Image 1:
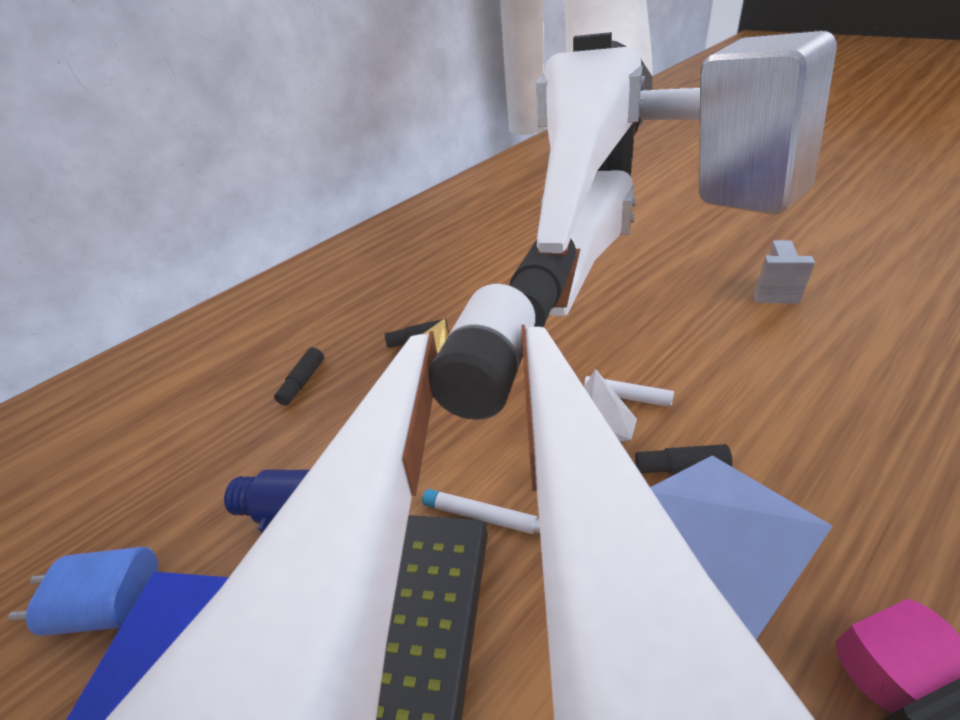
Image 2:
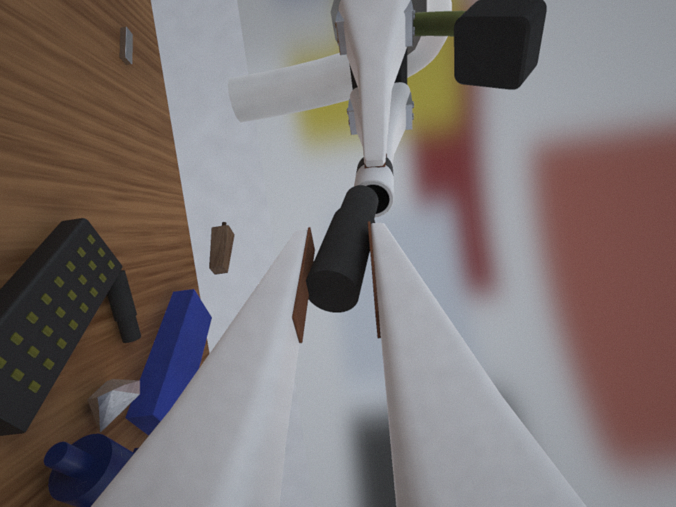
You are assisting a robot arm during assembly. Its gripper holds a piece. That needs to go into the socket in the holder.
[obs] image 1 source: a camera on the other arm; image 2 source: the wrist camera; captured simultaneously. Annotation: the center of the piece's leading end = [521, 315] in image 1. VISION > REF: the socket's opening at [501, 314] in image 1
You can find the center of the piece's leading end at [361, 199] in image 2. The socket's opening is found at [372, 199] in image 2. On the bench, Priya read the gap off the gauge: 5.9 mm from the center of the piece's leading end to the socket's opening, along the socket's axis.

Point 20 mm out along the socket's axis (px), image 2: [370, 227]
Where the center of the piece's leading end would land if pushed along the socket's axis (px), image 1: [516, 328]

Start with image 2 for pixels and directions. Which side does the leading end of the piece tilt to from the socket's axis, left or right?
Right

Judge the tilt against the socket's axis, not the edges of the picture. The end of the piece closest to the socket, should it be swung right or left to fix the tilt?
It should be swung left.
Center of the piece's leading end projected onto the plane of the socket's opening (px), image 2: [362, 192]

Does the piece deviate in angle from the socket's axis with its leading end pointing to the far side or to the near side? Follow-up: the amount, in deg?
1° to the near side
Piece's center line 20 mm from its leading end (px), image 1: [536, 286]

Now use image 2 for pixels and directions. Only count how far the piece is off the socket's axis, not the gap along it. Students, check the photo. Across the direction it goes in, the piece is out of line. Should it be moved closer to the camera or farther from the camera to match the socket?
Farther
